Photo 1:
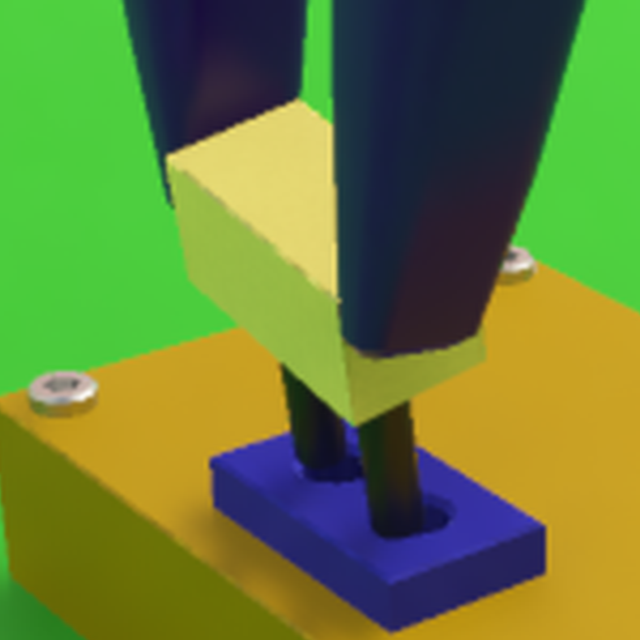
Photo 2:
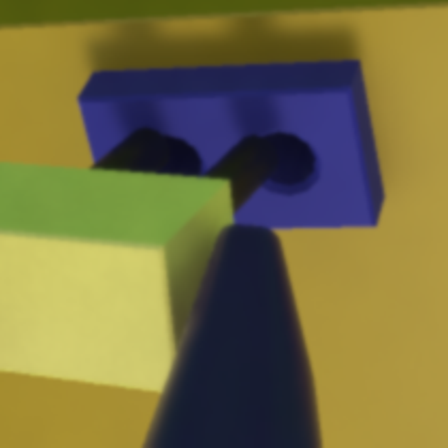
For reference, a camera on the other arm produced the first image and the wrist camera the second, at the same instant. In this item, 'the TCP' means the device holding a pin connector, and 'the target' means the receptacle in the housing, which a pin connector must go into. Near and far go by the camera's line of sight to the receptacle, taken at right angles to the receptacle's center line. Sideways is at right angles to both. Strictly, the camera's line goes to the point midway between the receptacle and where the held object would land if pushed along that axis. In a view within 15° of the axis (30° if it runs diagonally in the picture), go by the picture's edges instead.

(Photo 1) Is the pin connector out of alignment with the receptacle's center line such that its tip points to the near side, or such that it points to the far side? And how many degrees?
Far side, 13.6°

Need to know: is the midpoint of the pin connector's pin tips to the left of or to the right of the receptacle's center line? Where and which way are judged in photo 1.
Left

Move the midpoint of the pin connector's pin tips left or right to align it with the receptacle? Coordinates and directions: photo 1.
Right

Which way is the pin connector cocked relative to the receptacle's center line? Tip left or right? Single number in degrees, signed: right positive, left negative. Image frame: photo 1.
4.3

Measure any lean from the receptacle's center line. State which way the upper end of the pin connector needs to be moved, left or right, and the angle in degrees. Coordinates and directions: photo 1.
Right, 4.3 degrees

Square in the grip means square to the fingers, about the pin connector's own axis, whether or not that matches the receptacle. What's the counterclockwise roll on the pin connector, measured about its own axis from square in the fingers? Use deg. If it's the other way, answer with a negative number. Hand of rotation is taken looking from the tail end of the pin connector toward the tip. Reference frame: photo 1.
4.5

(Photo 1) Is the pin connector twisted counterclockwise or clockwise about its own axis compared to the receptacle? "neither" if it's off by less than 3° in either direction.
neither

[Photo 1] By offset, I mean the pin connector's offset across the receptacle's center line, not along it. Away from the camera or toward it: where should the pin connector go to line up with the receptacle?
Away from it

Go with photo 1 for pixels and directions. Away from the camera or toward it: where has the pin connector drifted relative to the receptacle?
Toward it
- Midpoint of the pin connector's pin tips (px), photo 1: (358, 486)
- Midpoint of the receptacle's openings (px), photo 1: (374, 487)
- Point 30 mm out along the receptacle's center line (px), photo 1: (361, 170)
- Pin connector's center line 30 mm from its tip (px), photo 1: (318, 206)
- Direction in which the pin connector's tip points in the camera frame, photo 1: [0.01, 0.70, 0.71]
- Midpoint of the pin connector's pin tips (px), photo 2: (202, 152)
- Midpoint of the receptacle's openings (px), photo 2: (225, 164)
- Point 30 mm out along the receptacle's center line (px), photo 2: (136, 372)
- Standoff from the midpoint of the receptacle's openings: 1.7 mm
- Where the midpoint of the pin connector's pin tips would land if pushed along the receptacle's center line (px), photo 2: (206, 143)
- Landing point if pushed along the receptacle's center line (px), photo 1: (359, 502)

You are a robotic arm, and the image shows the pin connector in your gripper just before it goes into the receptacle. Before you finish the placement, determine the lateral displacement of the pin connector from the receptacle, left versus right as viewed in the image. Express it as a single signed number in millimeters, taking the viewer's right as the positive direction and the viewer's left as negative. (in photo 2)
-2.7 mm

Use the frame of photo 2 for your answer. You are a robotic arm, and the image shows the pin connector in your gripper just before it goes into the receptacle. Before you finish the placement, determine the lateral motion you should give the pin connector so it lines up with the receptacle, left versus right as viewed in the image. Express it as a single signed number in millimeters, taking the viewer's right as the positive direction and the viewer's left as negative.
+2.7 mm
